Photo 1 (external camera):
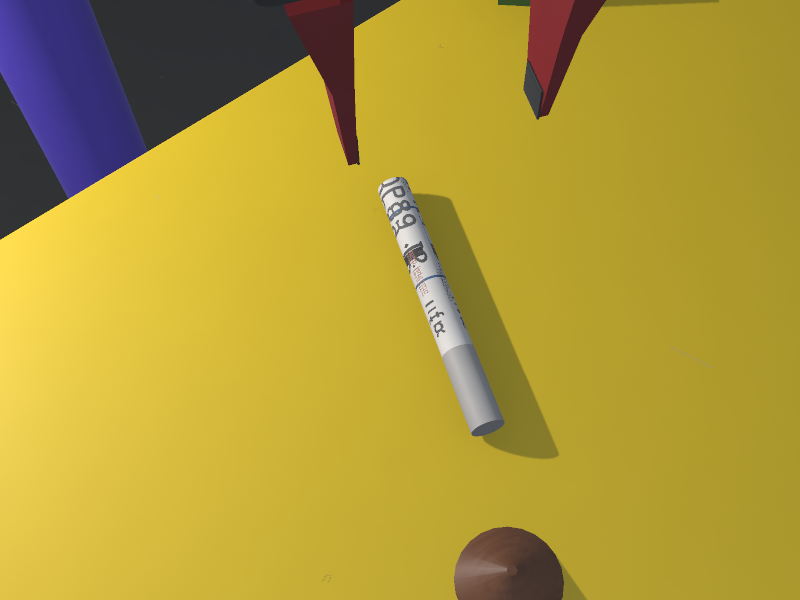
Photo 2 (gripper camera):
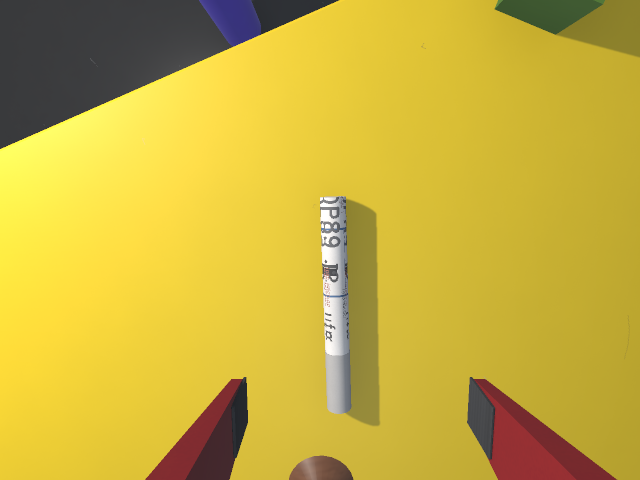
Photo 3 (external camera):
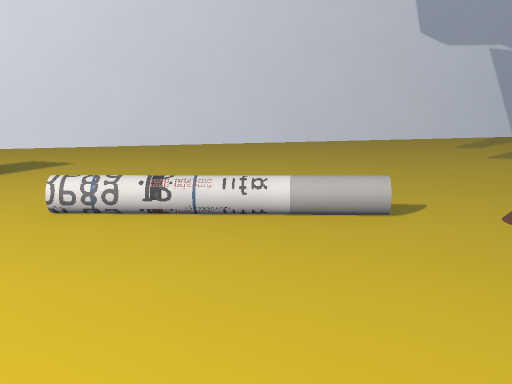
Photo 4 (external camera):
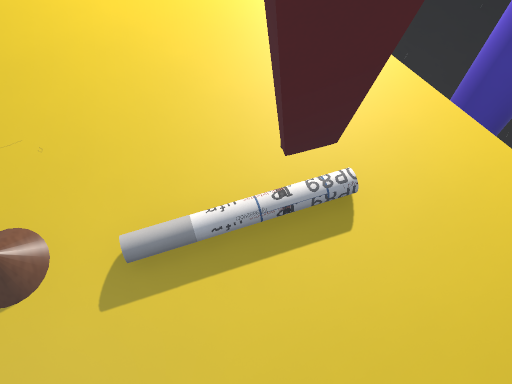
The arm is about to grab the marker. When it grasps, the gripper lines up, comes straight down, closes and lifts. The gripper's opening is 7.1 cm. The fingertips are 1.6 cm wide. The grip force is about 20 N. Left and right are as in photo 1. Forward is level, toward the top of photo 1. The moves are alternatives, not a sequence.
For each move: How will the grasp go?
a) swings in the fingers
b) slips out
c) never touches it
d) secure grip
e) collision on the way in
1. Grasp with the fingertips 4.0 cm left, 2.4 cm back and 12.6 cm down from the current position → e
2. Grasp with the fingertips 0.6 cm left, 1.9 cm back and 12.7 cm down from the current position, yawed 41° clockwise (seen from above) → d
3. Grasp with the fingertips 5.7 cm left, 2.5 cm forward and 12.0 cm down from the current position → e
